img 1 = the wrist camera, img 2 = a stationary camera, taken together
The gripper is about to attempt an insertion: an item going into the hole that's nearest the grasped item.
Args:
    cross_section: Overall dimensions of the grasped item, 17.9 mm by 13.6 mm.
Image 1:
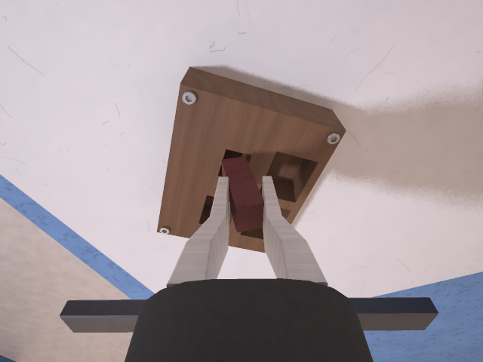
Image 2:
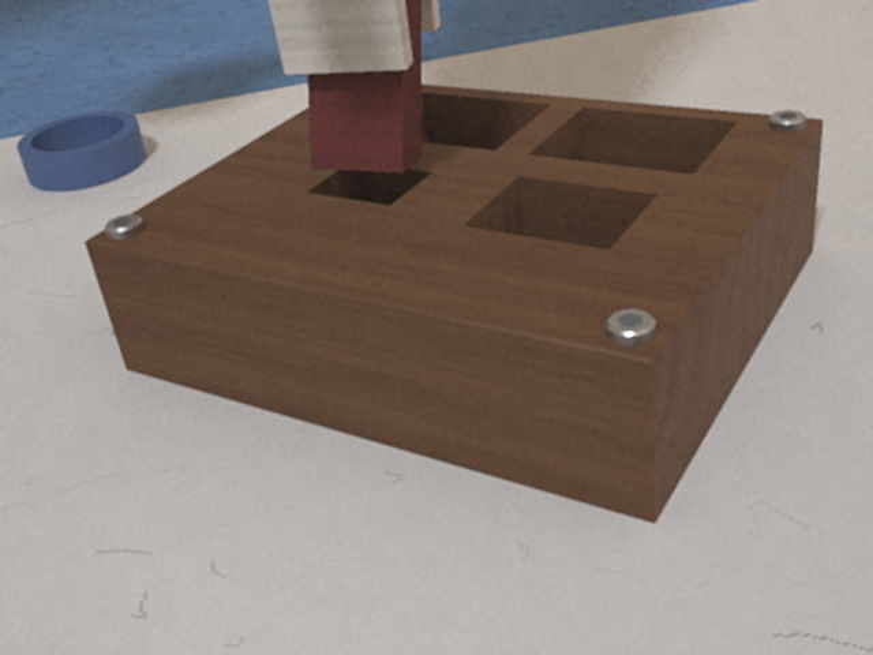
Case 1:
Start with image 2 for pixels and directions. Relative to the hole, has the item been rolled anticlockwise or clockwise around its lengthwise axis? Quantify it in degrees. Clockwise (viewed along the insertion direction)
17.7° anticlockwise
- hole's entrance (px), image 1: (234, 165)

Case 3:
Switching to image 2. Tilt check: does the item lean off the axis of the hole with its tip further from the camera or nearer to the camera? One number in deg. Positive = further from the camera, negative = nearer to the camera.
-11.5

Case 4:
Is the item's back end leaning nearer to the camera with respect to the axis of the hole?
no
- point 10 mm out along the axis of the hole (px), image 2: (361, 133)
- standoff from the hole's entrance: 3.9 mm
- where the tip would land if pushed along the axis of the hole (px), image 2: (370, 182)

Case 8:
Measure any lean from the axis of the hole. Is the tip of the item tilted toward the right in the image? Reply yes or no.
no
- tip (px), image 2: (367, 164)
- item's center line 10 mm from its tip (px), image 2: (366, 111)
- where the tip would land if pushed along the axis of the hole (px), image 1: (233, 166)
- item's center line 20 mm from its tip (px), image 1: (241, 193)
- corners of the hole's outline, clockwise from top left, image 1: (225, 149), (251, 155), (242, 181), (217, 175)
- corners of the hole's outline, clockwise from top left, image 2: (305, 192), (350, 161), (433, 172), (390, 205)
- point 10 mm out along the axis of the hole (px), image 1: (233, 176)
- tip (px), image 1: (233, 170)
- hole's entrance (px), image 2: (369, 182)
